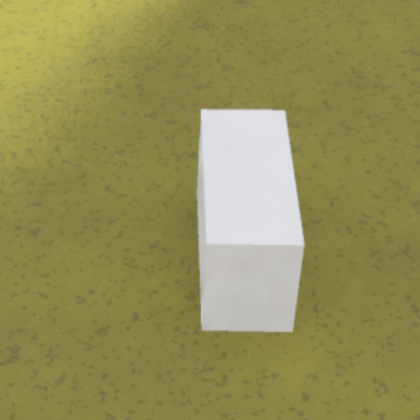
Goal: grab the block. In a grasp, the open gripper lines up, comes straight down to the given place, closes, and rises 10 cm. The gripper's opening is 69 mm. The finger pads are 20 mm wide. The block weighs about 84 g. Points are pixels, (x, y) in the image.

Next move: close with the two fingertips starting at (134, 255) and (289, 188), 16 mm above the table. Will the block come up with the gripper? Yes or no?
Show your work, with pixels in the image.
Way in: a finger hits the block at (278, 124).
Answer: No
